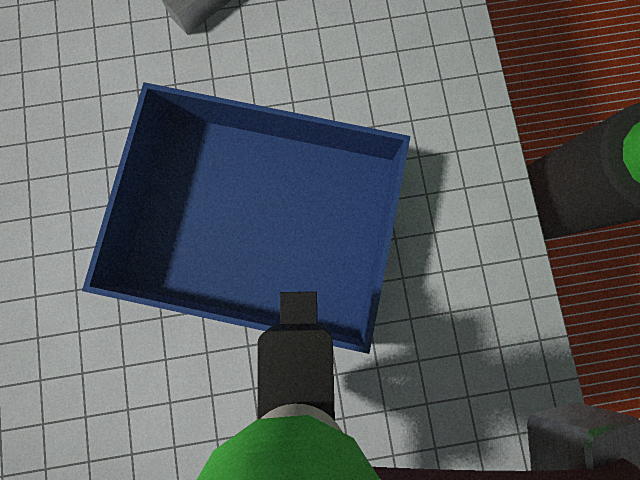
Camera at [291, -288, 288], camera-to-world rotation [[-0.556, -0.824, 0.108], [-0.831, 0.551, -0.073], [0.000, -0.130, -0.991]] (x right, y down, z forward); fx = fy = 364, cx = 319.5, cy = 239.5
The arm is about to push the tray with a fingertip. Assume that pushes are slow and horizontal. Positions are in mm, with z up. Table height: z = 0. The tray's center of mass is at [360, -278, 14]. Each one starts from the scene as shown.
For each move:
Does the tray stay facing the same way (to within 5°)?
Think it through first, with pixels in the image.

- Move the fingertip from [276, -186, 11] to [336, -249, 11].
Center of mass: [258, 219]
Path: [214, 383] to [243, 266]
Looking along the push, its line passes 3 mm left of the center of mass.
That leaves almost no lever to turn it.
Answer: Yes

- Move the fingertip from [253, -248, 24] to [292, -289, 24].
Center of mass: [258, 219]
Path: [302, 365] to [319, 286]
Looking along the push, its line passes 57 mm right of the center of mass.
Pushing on the right turns it counterclockwise.
Answer: No

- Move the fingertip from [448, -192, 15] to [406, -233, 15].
Center of mass: [258, 219]
Path: [103, 186] to [175, 201]
The line of the push goes through the center of mass.
That leaves almost no lever to turn it.
Answer: Yes

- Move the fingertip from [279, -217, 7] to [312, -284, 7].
Center of mass: [258, 219]
Path: [250, 354] to [299, 268]
Looking along the push, its line passes 46 mm right of the center of mass.
Pushing on the right turns it counterclockwise.
Answer: No

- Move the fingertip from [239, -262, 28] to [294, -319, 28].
Center of mass: [258, 219]
Path: [330, 372] to [353, 260]
Looking along the push, its line passes 76 mm right of the center of mass.
Pushing on the right turns it counterclockwise.
Answer: No

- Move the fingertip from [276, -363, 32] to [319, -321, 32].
Center of mass: [258, 219]
Path: [418, 245] to [336, 228]
Looking along the push, its line passes 3 mm right of the center of mass.
That leaves almost no lever to turn it.
Answer: Yes
